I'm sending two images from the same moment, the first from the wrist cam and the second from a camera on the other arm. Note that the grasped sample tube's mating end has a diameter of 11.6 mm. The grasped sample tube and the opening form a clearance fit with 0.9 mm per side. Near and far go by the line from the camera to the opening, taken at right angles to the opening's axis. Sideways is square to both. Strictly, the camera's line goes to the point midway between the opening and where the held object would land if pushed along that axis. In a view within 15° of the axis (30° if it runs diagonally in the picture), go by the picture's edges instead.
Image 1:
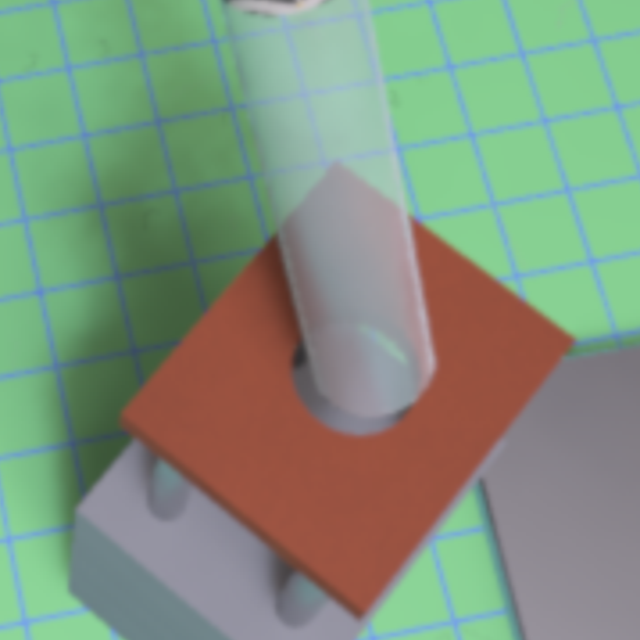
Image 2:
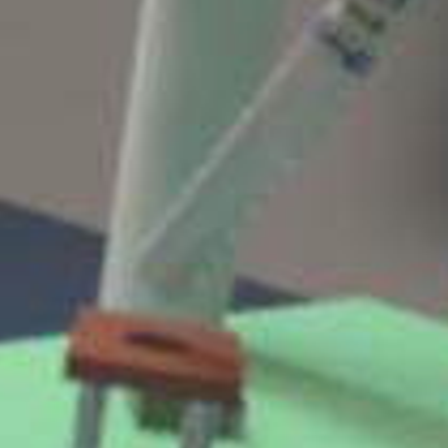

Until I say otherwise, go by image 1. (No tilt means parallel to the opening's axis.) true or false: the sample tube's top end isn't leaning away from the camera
false
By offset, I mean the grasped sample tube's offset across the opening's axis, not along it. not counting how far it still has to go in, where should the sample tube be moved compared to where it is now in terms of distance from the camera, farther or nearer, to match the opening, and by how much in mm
farther, 2.7 mm
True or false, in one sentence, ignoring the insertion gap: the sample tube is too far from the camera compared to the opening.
False, it is not too far from the camera.
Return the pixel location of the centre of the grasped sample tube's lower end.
(374, 373)
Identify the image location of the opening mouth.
(356, 370)
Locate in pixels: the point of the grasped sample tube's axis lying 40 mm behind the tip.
(307, 62)
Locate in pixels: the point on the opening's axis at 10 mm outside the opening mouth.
(372, 342)
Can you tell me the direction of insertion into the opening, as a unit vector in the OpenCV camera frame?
[0.01, 0.37, 0.93]
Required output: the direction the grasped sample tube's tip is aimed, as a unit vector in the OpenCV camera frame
[0.27, 0.71, 0.65]
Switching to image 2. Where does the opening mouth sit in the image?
(157, 342)
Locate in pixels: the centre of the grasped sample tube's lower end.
(155, 283)
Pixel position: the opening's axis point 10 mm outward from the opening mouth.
(166, 288)
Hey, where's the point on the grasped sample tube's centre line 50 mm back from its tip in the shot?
(335, 54)
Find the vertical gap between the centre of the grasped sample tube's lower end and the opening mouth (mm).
10.0 mm
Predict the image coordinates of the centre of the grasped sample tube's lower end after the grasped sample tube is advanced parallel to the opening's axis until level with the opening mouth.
(146, 337)
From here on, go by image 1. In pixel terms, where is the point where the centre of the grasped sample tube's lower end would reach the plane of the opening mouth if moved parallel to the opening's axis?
(357, 400)
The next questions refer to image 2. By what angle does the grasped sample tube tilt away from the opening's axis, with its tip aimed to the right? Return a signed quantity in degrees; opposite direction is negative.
-28
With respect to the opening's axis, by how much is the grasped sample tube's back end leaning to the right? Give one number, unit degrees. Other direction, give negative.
28
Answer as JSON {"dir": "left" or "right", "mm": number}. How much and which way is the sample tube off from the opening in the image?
{"dir": "left", "mm": 2.1}
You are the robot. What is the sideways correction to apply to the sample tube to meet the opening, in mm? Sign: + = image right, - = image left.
+2.1 mm
